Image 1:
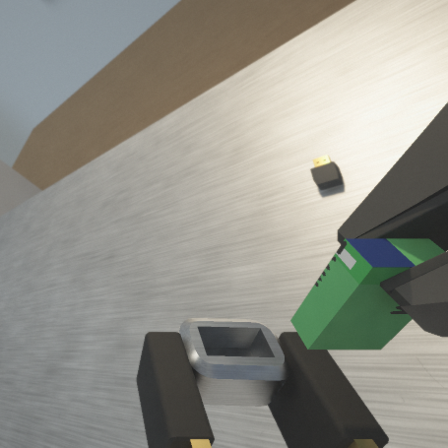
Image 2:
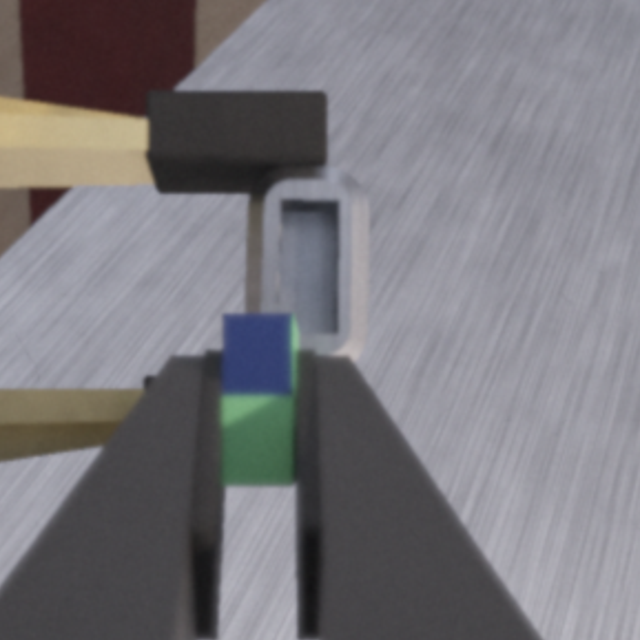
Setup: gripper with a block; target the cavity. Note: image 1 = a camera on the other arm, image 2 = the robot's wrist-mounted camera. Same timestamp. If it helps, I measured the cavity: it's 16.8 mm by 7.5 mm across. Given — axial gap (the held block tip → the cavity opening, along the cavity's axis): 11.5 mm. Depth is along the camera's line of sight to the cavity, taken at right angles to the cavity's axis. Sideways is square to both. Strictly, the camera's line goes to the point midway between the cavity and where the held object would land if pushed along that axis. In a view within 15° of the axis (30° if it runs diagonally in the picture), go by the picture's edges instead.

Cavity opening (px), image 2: (308, 266)

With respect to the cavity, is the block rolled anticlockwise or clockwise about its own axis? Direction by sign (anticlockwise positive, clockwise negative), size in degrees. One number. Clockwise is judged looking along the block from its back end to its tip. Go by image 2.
1

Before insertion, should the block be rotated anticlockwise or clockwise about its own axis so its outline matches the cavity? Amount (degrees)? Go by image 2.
1° clockwise
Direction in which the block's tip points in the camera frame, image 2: [0.03, 0.18, 0.98]
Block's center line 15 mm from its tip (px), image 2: (263, 401)
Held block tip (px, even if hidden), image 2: (269, 404)
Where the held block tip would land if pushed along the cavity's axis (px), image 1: (313, 361)

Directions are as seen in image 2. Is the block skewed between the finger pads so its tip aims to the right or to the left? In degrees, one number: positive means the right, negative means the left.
2

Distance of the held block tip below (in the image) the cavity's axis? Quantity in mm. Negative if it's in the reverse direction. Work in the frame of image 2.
17.2

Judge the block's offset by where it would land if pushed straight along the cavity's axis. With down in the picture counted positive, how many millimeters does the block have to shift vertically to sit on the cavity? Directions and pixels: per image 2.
-17.2 mm
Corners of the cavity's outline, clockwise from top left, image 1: (197, 326), (260, 327), (275, 357), (206, 355)

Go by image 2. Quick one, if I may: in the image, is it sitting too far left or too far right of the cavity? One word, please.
left

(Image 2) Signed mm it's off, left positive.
4.7 mm
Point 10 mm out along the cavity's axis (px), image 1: (245, 318)
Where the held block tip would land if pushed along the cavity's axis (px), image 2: (270, 406)
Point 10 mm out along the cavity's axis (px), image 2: (310, 255)
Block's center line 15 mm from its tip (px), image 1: (366, 294)
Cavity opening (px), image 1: (234, 341)
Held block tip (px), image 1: (333, 334)

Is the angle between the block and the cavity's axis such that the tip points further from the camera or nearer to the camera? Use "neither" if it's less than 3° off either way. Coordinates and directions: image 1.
neither
